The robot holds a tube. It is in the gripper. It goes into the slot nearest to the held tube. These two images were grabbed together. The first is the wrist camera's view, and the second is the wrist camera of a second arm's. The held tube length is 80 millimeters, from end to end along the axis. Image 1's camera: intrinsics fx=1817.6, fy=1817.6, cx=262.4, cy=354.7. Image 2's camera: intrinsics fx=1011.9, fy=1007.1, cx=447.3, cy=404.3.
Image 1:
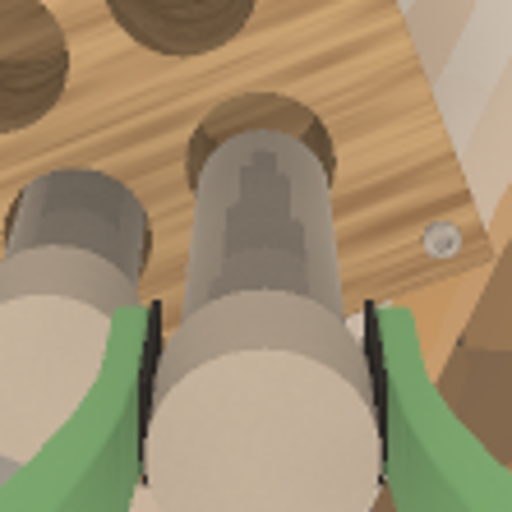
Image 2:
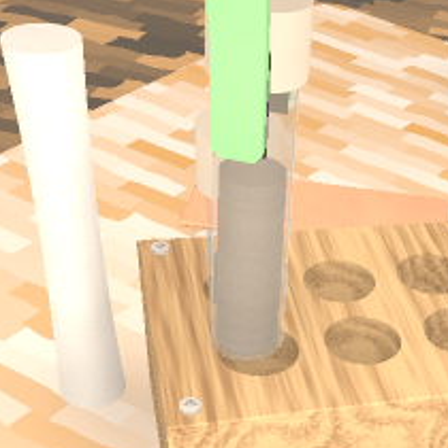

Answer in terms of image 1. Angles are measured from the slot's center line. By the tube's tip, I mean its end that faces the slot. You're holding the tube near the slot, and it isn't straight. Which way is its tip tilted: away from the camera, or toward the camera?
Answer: away

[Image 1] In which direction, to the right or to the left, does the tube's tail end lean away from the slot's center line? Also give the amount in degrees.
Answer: Left, 1°

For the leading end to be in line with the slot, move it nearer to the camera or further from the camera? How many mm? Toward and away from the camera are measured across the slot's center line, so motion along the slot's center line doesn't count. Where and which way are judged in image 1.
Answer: Nearer, 2.8 mm

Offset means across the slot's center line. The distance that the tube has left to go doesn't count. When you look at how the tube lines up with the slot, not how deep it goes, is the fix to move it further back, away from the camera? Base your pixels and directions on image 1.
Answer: No
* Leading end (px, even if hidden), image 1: (262, 192)
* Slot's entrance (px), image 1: (260, 165)
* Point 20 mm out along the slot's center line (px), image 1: (264, 217)
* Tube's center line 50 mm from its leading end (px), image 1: (263, 333)
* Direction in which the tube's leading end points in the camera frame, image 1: [0.00, -0.36, 0.93]
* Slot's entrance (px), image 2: (259, 350)
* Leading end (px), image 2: (246, 342)
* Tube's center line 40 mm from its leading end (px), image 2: (252, 188)
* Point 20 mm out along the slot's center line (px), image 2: (258, 279)
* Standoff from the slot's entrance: 2.0 mm
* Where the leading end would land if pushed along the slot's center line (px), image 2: (246, 348)
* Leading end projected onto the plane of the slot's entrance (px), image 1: (262, 187)
